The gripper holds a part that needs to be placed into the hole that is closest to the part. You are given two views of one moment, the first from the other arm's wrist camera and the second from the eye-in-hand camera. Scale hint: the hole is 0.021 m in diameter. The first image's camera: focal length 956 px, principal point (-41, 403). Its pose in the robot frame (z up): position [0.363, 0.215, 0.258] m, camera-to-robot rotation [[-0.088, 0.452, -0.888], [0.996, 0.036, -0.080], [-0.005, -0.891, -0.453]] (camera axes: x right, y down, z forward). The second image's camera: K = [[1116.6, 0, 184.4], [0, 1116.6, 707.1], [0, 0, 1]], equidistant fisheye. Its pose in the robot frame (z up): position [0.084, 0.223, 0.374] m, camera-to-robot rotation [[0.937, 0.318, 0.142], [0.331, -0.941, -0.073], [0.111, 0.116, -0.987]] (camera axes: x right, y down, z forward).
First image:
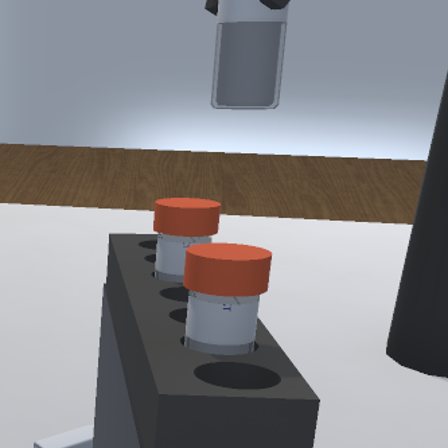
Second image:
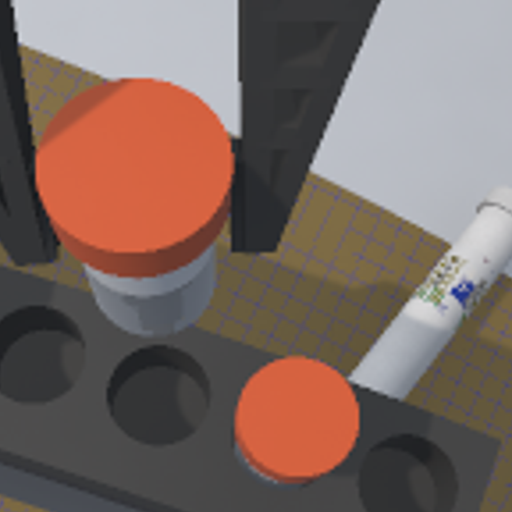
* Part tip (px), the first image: (244, 108)
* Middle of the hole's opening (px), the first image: (204, 316)
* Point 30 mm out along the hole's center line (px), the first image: (214, 216)
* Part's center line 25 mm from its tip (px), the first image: (252, 12)
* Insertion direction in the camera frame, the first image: [0.00, 0.93, 0.36]
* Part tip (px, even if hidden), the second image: (154, 279)
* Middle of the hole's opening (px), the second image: (158, 395)
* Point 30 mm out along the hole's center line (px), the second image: (156, 361)
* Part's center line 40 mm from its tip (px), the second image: (136, 180)
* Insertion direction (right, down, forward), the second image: [-0.01, -0.08, 1.00]
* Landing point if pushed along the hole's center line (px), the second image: (158, 366)
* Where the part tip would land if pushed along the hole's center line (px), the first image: (222, 315)

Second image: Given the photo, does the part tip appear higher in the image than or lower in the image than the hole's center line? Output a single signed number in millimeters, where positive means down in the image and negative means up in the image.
-5.9

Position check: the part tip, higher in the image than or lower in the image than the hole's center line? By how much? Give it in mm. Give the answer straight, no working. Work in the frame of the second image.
Higher, 5.9 mm

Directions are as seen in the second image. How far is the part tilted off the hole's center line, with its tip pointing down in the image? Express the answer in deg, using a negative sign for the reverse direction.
0

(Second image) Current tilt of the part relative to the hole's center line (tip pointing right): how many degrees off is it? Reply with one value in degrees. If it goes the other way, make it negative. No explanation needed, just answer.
+2

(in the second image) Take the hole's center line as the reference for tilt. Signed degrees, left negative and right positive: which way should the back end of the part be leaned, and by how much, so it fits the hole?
+2°
